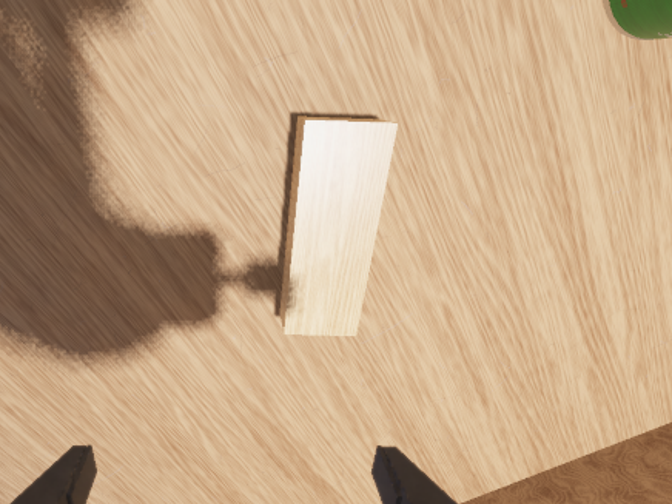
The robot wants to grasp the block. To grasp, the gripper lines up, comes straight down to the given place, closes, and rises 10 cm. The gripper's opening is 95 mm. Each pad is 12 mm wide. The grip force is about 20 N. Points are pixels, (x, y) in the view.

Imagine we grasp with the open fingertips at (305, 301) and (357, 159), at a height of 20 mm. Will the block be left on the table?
Yes.
